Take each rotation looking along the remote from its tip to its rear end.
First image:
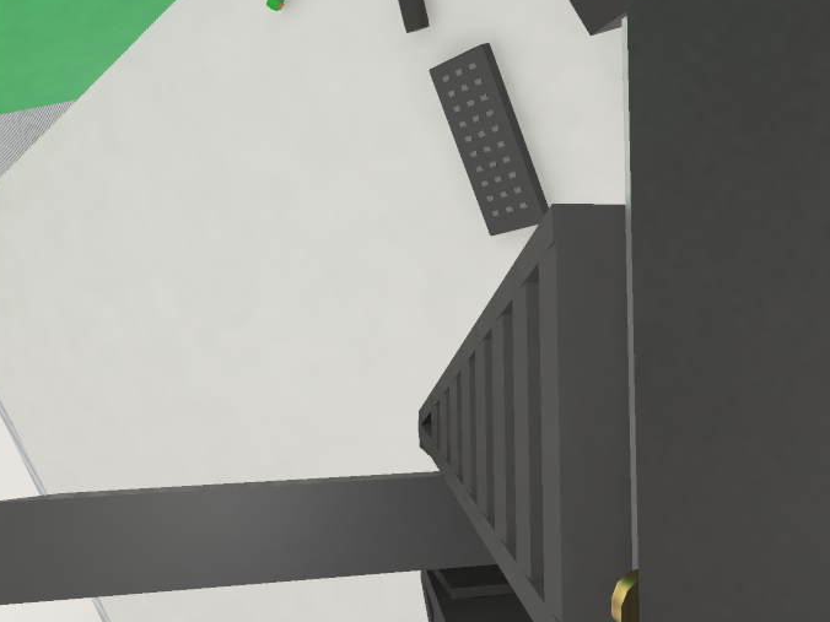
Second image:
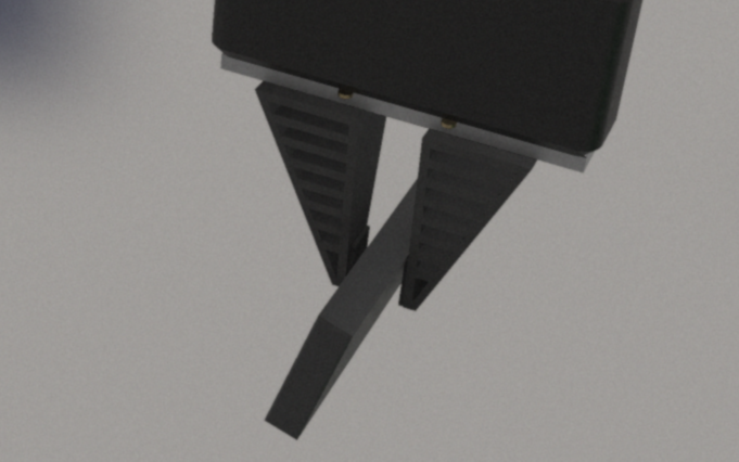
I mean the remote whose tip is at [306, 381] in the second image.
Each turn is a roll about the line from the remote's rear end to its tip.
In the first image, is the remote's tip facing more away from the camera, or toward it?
away
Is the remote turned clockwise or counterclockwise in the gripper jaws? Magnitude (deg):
16° clockwise
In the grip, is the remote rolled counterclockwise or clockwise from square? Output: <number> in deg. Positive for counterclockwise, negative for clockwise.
-16
